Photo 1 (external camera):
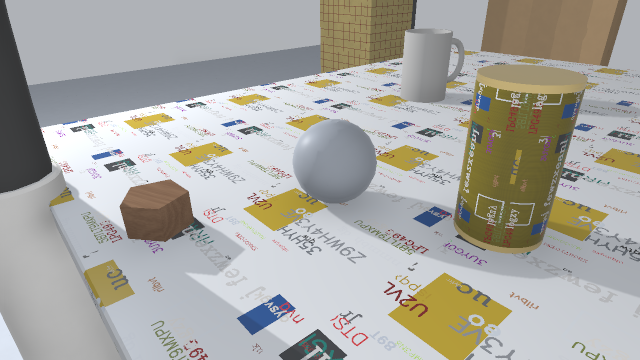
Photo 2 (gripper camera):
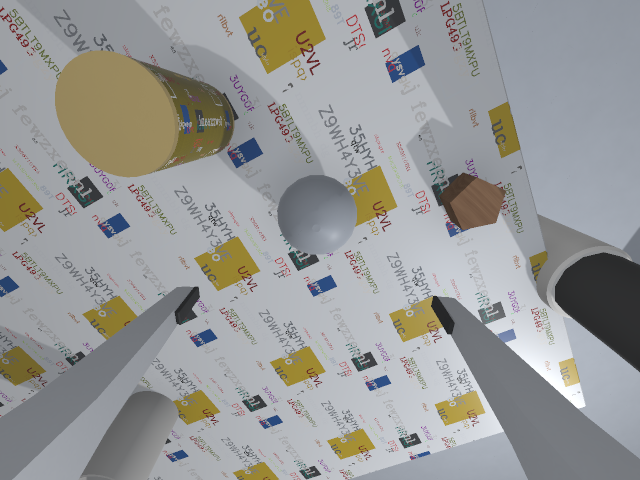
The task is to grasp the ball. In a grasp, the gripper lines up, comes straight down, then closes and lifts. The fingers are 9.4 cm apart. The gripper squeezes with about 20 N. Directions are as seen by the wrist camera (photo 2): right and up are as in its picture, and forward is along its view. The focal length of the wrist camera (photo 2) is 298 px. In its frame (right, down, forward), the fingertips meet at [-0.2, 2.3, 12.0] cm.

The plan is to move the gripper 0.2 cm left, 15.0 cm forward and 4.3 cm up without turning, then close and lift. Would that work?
Yes.

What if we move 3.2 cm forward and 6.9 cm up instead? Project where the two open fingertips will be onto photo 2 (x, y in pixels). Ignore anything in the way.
[225, 146] and [408, 154]

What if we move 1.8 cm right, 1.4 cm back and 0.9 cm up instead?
[233, 274] and [496, 285]

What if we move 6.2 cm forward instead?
[240, 274] and [393, 280]
